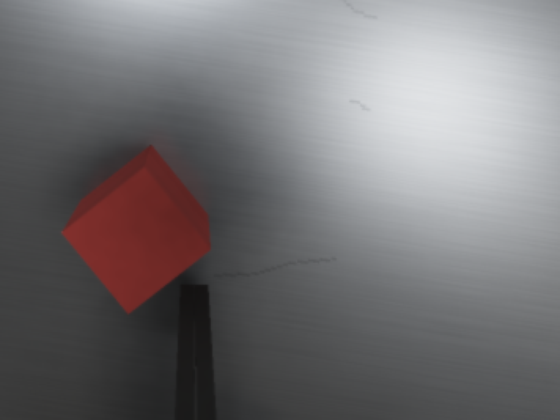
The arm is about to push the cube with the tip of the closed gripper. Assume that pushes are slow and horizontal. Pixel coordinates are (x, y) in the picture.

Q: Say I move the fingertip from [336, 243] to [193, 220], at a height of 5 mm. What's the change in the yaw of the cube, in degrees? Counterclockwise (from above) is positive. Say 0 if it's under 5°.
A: 0
